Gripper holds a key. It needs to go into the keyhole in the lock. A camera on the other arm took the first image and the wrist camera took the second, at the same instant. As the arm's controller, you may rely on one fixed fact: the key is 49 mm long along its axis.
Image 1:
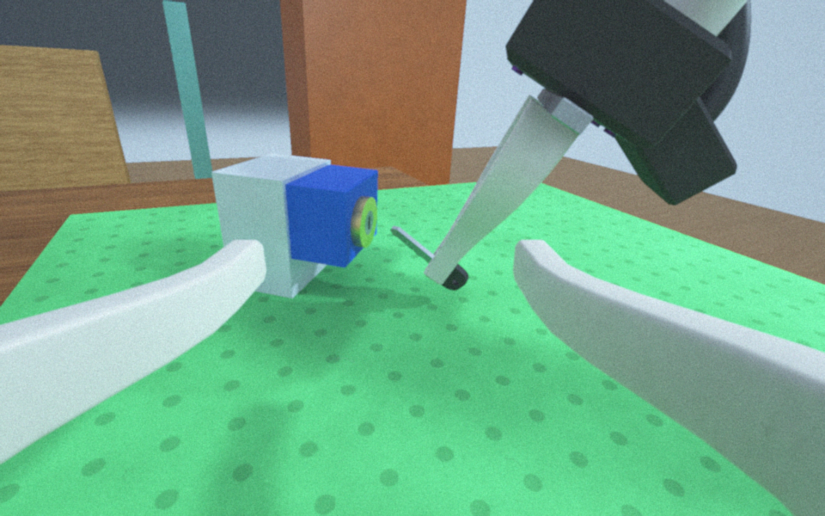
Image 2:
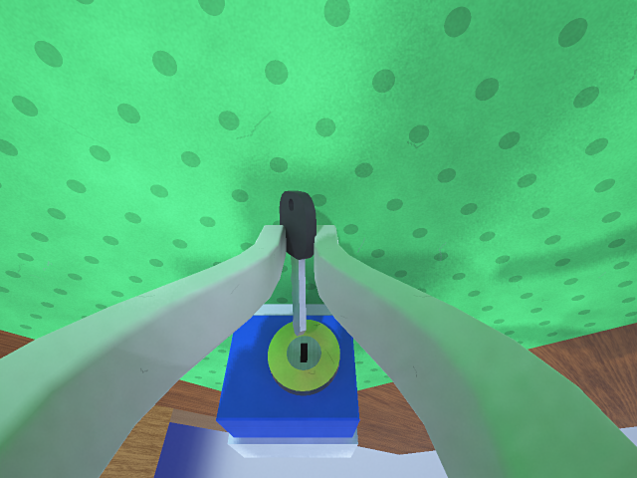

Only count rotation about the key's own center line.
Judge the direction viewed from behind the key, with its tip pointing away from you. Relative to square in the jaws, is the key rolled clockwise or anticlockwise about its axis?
anticlockwise
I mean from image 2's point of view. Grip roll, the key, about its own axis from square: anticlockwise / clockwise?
anticlockwise
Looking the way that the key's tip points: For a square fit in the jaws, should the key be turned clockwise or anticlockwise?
clockwise
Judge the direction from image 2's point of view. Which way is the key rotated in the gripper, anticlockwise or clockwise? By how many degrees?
anticlockwise, 28.2 degrees
